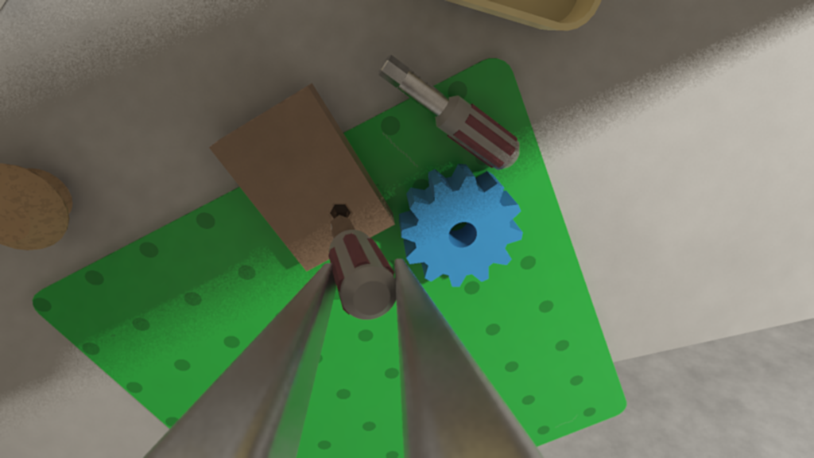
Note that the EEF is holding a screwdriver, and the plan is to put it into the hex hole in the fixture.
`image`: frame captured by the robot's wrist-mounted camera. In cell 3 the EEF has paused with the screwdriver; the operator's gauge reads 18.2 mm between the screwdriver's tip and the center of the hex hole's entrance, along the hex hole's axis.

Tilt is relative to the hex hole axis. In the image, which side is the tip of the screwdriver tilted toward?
Left
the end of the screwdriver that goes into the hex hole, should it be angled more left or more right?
right
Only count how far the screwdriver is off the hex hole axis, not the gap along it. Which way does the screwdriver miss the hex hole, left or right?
right
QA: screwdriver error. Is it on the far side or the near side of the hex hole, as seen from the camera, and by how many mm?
Near side, 2.6 mm
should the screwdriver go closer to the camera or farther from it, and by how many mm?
farther from the camera, 2.6 mm
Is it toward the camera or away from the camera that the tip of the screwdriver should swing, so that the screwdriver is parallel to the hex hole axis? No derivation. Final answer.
toward
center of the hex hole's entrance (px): (340, 213)
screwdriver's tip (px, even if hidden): (340, 225)
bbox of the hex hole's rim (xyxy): [330, 205, 350, 222]
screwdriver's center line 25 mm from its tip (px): (348, 243)
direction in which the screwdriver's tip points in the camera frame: [-0.26, -0.28, 0.92]
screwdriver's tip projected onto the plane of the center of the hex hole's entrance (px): (342, 208)
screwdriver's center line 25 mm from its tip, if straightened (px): (337, 253)
